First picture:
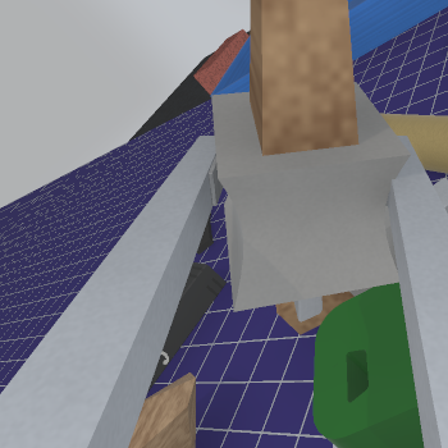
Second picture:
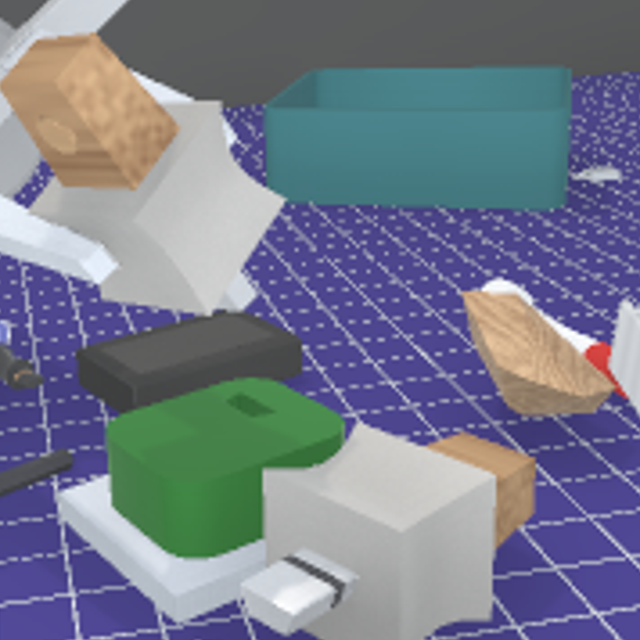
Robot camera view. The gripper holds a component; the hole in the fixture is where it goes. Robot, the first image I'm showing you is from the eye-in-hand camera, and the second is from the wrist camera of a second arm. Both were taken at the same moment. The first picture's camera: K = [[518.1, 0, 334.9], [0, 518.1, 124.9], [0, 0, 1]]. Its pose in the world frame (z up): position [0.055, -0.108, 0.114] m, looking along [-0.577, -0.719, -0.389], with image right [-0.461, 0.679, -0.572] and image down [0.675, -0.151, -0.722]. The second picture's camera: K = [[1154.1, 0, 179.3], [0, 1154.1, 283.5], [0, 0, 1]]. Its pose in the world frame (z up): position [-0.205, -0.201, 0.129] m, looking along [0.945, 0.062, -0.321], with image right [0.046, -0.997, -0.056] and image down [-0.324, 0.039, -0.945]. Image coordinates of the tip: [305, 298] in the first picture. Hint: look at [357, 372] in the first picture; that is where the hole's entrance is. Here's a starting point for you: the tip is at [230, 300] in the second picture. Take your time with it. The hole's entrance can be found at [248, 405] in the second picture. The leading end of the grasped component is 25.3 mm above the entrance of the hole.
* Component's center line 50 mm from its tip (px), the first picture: [298, 77]
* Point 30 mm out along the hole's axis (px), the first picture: [277, 295]
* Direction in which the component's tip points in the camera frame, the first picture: [0.00, 0.90, 0.44]
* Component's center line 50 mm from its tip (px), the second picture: [96, 125]
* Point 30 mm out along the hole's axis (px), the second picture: [242, 274]
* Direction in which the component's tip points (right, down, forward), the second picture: [0.52, 0.64, 0.56]
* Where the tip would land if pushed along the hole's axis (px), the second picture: [235, 411]
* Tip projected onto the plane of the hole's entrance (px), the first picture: [370, 363]
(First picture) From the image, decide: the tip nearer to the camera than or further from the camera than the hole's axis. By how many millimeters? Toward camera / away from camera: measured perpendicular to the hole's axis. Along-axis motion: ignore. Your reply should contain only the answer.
Nearer, 1.5 mm
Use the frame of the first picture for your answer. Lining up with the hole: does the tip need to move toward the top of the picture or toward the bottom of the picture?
Down
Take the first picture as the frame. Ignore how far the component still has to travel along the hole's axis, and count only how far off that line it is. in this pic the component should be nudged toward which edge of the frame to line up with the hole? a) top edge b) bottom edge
b
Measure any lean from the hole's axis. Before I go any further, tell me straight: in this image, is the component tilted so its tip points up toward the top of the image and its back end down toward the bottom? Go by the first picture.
No
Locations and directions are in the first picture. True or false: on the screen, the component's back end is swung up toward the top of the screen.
True
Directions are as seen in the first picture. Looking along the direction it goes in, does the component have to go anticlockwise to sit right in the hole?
No
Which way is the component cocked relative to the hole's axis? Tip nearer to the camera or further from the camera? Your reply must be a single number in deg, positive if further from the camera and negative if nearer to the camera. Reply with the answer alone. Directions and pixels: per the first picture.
20.2
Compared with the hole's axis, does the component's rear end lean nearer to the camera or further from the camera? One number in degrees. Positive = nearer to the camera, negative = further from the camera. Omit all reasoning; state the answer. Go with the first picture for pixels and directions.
20.2
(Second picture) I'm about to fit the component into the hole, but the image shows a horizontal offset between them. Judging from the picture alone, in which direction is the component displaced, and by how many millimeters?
Left, 2.7 mm.
